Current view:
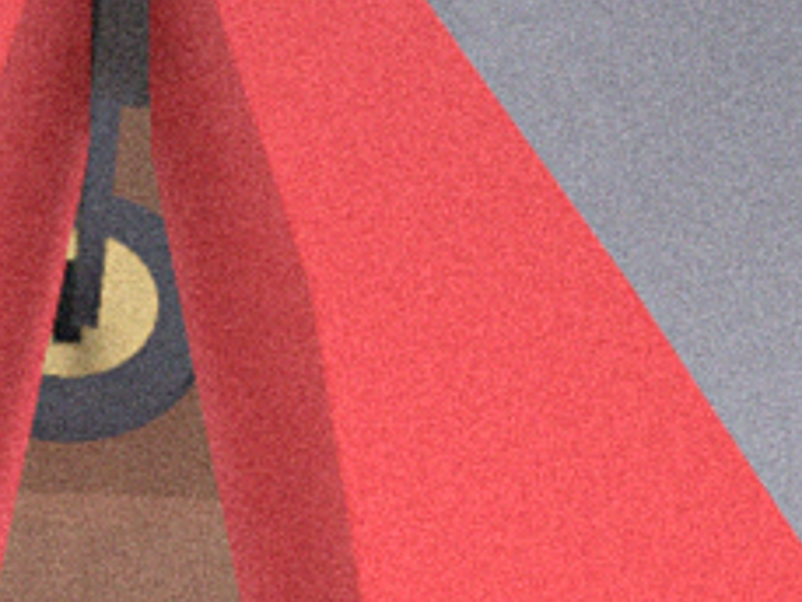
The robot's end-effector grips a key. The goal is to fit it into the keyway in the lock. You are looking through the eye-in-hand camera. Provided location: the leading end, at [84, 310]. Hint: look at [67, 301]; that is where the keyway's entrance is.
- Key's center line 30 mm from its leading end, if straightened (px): [95, 28]
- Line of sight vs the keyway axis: 38°
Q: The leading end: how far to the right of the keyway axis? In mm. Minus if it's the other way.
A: 1.2
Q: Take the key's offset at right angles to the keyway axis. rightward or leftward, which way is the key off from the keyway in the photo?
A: rightward
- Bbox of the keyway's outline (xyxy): [50, 258, 84, 345]
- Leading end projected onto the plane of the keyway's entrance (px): [83, 312]
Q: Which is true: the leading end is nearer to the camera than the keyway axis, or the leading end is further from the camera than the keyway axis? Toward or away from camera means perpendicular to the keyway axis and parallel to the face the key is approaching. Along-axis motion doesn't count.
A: Nearer
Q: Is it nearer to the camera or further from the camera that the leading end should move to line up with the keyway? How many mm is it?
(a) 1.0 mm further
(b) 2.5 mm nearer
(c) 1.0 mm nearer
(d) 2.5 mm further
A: a
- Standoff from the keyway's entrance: 0.2 mm
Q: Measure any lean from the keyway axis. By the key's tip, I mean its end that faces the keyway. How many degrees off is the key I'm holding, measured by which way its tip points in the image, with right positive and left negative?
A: -2°
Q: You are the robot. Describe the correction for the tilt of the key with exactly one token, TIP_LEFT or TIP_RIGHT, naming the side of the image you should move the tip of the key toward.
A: TIP_RIGHT
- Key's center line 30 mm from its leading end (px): [110, 33]
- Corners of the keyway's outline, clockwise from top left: [53, 258], [84, 259], [82, 345], [50, 344]
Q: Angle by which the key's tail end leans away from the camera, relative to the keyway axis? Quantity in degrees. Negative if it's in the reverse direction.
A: -1
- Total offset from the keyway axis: 1.6 mm
